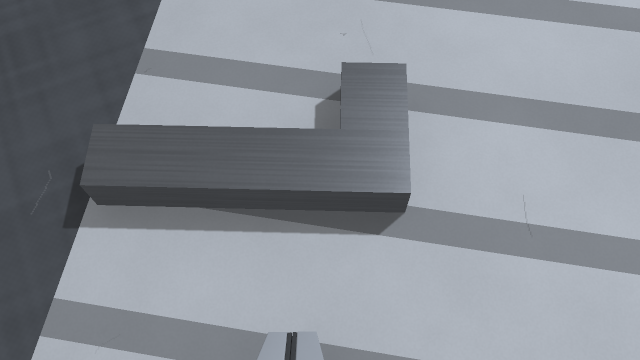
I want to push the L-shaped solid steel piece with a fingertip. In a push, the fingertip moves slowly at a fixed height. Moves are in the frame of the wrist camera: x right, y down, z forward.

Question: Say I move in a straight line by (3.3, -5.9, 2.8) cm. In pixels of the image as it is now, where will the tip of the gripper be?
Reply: (398, 150)

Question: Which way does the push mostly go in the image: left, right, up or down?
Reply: up

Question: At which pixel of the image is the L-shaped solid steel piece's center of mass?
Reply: (276, 155)

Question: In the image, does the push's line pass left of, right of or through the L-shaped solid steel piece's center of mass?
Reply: Right of it

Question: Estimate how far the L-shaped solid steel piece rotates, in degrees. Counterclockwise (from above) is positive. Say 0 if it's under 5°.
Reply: 22

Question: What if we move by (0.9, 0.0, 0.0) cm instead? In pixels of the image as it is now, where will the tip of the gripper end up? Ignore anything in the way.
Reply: (325, 358)

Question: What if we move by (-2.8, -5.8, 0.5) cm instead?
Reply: (197, 152)
